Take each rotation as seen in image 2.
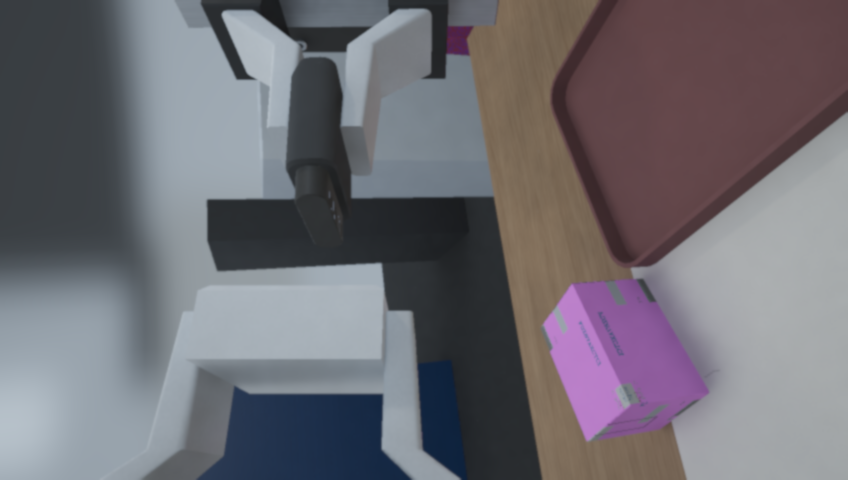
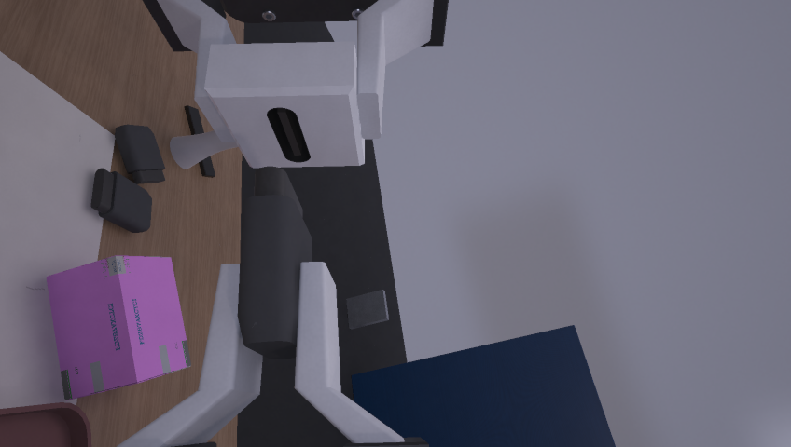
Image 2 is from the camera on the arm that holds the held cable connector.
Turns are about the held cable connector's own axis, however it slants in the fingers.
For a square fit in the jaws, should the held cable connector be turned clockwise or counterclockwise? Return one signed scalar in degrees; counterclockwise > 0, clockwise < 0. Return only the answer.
0
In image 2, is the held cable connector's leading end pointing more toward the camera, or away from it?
away
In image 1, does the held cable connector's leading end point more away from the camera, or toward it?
toward
